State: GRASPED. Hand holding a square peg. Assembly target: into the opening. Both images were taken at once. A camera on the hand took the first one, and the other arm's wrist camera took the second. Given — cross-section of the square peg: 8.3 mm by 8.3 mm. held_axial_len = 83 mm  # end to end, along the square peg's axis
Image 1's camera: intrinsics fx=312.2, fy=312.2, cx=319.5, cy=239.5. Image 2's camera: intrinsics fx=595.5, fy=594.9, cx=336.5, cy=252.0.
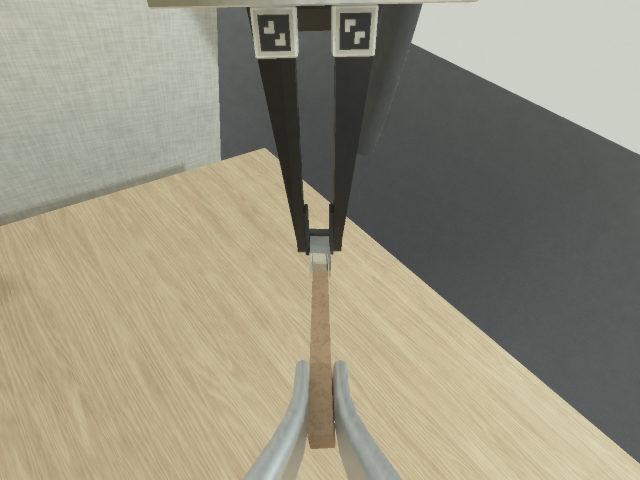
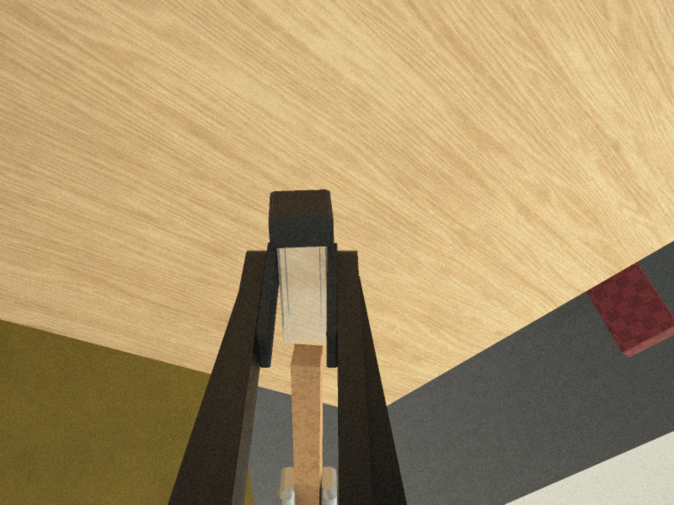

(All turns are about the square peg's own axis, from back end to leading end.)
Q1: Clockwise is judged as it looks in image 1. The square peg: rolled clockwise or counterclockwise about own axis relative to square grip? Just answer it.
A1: Counterclockwise

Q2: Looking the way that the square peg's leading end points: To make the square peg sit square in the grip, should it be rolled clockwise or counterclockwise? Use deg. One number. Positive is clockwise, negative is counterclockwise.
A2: +6.1
